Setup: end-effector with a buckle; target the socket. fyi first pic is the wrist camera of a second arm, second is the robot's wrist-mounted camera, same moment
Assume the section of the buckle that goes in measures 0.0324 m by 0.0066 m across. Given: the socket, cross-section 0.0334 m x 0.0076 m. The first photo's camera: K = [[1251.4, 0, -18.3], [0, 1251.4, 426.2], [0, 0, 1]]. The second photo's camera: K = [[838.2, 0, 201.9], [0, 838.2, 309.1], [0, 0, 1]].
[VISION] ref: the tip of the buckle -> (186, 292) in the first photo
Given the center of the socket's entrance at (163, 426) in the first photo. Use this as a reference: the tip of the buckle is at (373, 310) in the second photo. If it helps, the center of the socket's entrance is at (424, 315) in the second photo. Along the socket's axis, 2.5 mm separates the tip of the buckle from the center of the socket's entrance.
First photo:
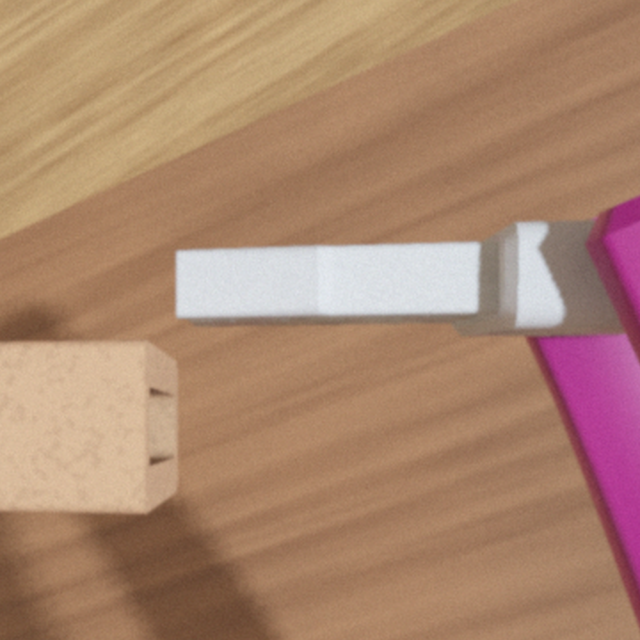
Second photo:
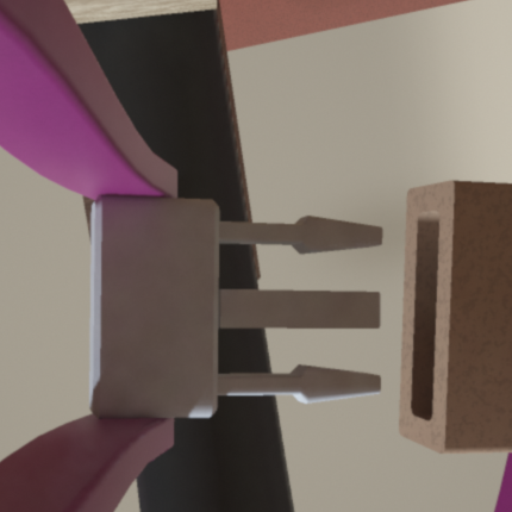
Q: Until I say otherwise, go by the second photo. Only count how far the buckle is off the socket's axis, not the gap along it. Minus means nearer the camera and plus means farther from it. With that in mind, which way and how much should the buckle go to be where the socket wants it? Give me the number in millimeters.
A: -14 mm

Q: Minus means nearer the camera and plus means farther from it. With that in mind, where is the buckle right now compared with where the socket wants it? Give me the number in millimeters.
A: +14 mm

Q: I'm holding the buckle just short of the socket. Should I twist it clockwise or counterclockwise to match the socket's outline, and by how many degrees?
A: Clockwise, 3 degrees.

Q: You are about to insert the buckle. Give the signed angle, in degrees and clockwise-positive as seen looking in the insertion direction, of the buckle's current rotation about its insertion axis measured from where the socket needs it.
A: -3°
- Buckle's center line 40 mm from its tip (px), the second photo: (150, 307)
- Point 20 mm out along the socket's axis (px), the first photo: (355, 426)
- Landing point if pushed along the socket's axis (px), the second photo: (387, 310)
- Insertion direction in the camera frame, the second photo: [0.98, 0.01, 0.21]
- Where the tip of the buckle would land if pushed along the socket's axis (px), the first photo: (163, 293)
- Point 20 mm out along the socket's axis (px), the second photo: (306, 313)
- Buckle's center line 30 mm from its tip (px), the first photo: (482, 286)
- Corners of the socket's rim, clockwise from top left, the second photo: (417, 212), (440, 209), (432, 422), (410, 414)
